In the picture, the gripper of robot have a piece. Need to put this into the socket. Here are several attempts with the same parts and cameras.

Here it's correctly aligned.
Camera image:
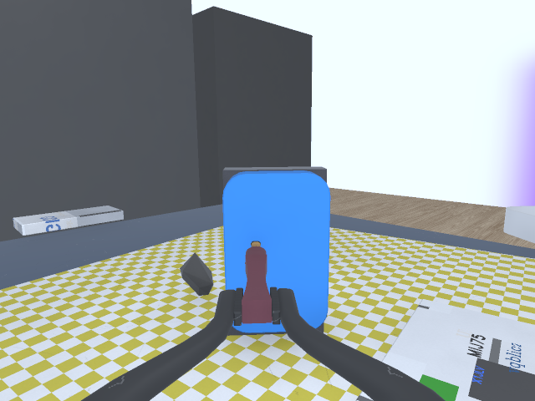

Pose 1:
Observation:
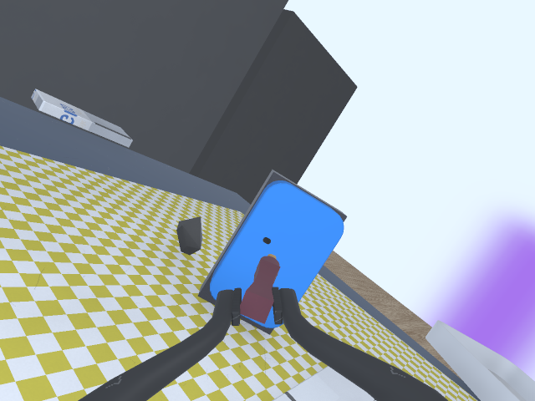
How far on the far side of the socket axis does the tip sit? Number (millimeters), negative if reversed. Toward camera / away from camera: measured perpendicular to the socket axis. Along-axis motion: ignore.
-1
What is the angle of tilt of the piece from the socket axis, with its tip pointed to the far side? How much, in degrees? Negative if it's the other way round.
7
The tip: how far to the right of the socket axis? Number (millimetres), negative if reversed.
1

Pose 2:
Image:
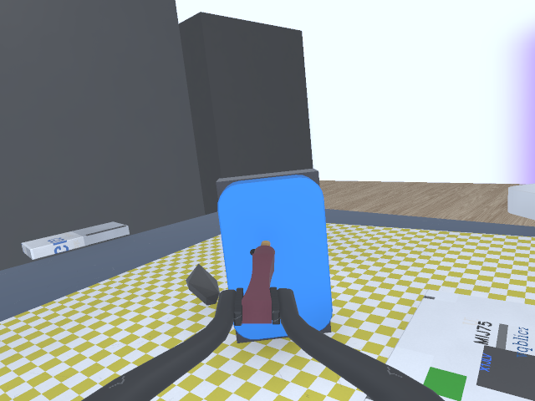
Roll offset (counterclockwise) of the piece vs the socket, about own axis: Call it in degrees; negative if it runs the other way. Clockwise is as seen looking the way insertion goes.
-5
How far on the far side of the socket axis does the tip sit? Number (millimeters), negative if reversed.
-5
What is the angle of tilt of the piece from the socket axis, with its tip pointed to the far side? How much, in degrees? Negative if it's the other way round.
0
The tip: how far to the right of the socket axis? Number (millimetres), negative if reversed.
5

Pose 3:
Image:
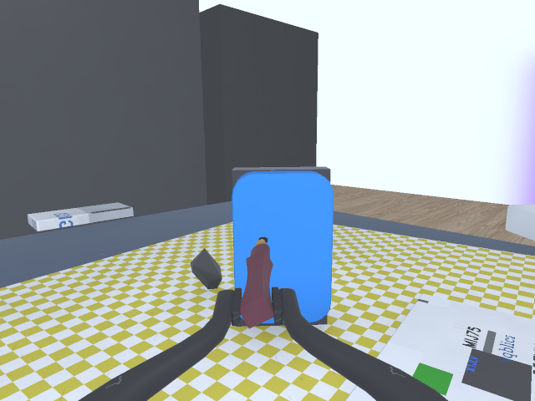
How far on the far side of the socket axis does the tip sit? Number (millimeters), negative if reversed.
-2
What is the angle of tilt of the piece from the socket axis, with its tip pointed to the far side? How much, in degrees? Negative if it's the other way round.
-1
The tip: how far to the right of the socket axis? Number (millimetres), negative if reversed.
-1

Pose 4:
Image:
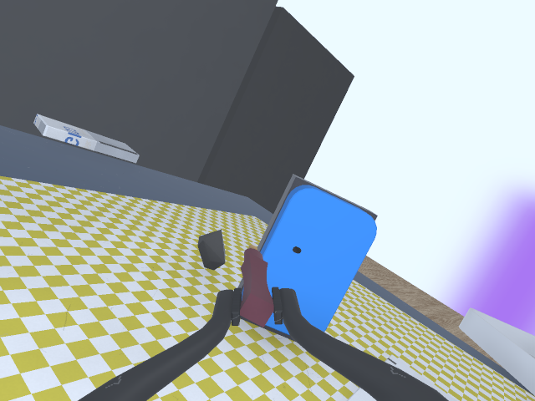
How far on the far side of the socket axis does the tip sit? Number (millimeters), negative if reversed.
-11
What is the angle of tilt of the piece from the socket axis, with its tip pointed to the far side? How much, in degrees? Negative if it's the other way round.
2
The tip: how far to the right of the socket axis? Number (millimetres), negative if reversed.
-22

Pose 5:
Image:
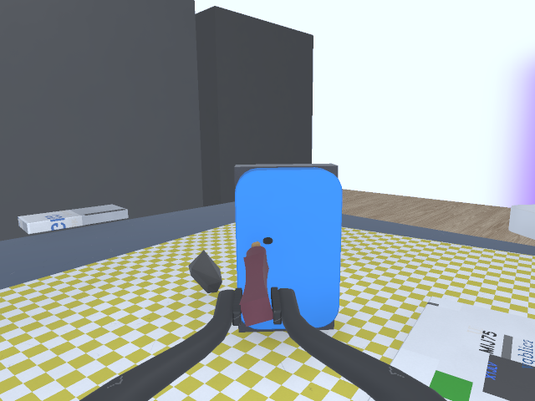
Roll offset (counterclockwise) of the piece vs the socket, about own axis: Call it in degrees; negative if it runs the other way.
15
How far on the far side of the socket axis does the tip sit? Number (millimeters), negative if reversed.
1
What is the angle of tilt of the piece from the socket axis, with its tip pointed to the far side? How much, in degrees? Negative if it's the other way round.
0
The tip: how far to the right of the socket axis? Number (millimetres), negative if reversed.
-6

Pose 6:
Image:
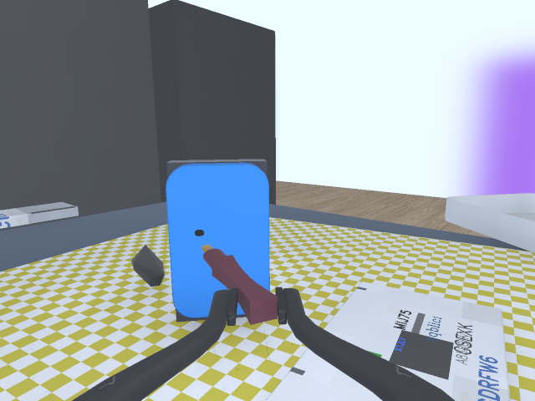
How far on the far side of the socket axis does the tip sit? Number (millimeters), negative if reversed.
2
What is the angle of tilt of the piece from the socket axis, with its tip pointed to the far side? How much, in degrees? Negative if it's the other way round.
4
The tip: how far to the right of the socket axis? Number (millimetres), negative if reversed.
4

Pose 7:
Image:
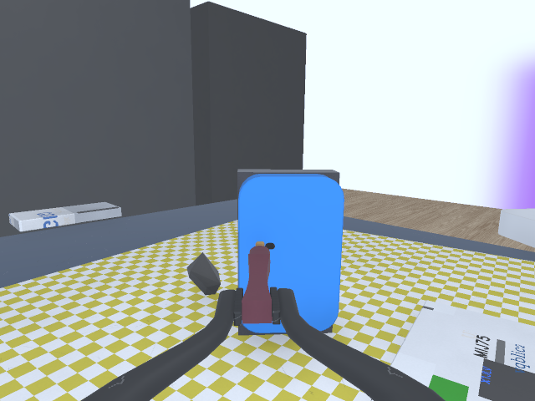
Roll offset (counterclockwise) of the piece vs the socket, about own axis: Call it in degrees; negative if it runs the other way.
1
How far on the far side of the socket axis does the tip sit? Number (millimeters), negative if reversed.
-3
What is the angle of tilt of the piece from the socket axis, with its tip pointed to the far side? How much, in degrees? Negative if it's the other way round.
1
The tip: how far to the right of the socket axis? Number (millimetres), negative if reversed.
-5
